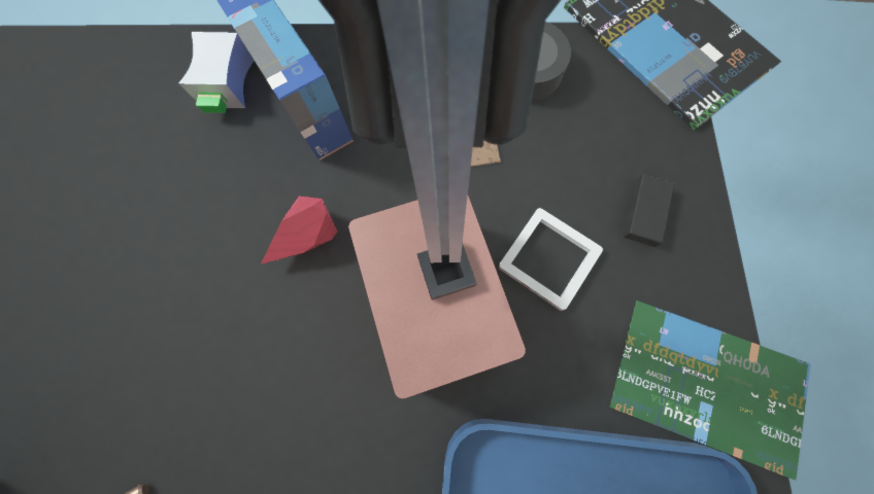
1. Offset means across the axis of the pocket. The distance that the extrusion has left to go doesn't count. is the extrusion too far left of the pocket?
yes

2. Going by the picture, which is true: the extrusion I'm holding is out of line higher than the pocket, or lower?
higher

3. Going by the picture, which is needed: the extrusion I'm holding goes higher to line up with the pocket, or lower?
lower

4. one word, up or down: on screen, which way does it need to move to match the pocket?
down

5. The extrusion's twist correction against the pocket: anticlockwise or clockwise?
The twist correction is anticlockwise.

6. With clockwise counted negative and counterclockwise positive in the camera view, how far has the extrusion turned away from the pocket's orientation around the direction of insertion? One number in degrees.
-18.1°

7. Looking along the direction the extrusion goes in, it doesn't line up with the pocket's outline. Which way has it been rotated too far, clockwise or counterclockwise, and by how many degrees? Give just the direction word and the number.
clockwise 18.1
